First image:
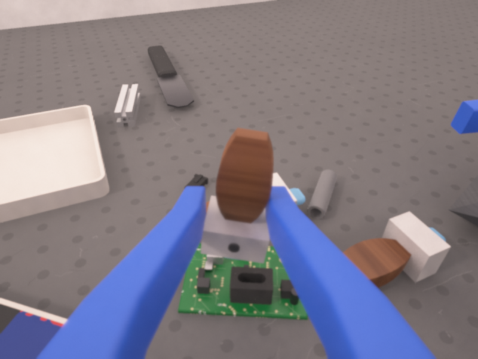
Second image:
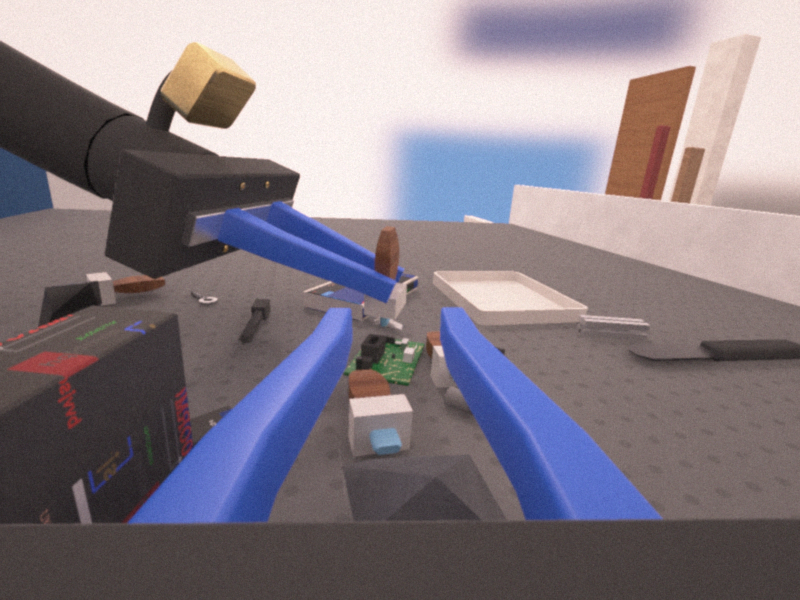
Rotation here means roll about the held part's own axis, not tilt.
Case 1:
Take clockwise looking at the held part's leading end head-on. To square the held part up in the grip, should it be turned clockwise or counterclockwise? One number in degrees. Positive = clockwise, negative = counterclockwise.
+6
